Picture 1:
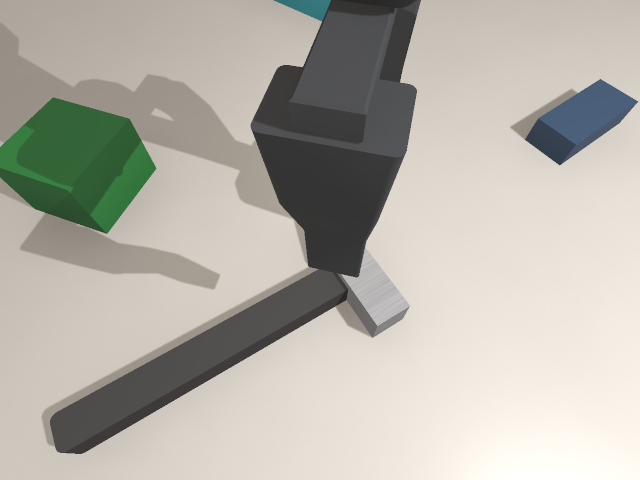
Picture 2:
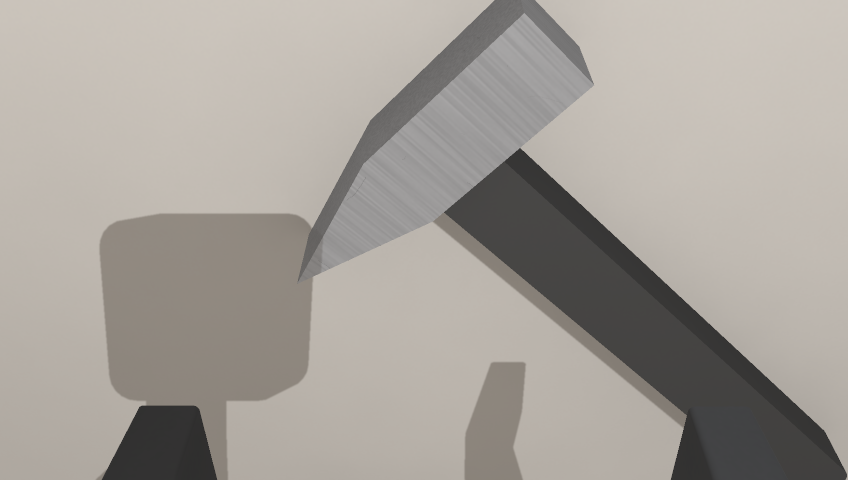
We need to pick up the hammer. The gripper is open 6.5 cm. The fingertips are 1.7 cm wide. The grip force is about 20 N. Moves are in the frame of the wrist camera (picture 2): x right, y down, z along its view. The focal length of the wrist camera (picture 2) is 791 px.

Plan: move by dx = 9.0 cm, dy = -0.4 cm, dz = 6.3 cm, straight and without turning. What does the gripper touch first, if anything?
Nothing

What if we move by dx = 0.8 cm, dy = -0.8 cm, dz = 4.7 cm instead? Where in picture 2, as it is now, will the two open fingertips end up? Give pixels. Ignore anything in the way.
(315, 344) and (644, 344)

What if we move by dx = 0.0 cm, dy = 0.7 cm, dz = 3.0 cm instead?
(254, 444) and (623, 445)

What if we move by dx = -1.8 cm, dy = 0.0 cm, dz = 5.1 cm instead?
(186, 383) and (506, 383)
